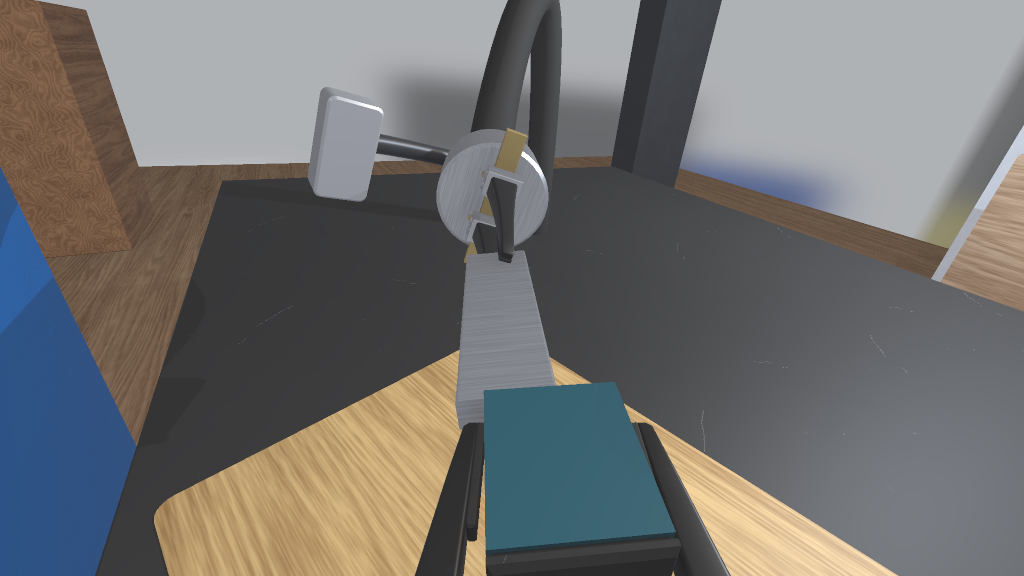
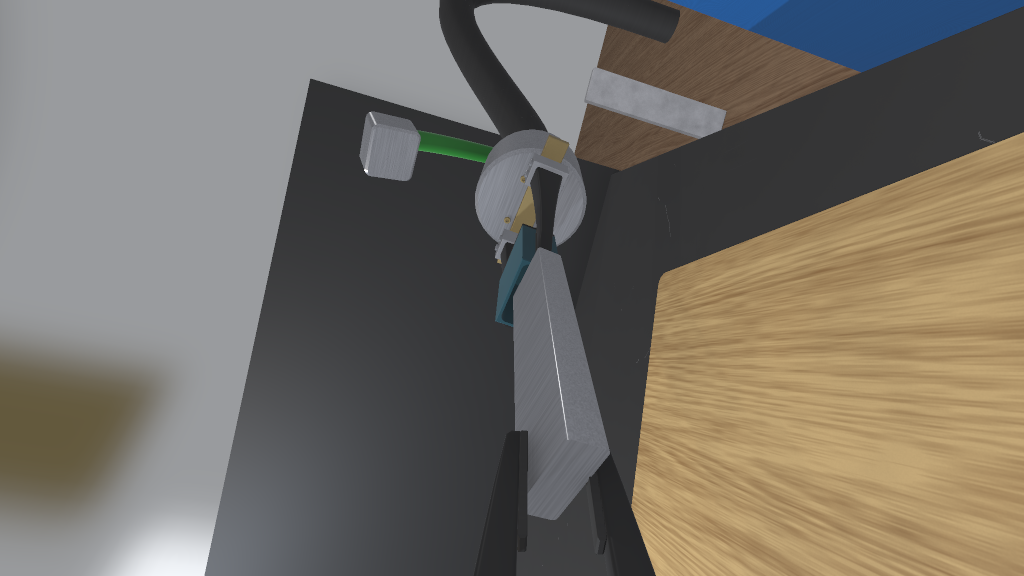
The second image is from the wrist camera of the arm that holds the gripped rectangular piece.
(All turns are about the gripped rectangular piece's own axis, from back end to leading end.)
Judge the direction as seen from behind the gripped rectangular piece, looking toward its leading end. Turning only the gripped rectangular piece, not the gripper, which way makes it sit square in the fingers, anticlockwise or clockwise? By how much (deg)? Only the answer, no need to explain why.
22.8° anticlockwise
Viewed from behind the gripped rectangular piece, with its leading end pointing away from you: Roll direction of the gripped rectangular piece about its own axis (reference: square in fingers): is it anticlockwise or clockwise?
Clockwise
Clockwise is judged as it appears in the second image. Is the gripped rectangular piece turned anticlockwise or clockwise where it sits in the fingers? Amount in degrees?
22.8° clockwise
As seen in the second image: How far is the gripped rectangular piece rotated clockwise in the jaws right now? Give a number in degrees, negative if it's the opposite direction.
+22.8
